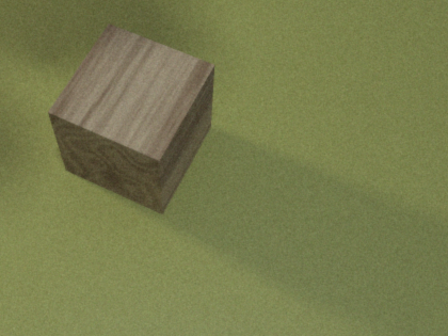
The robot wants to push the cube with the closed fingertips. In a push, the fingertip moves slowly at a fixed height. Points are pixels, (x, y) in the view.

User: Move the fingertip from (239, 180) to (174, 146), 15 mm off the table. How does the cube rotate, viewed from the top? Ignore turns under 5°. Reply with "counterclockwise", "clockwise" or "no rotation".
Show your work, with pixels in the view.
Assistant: In the view, it goes mostly left.
The center of mass is at (136, 120). Projected to the push's height, it's at (137, 131).
The push's line passes through the center of mass.
Pushing left, through the center of mass, slides it with almost no turn.
Answer: no rotation
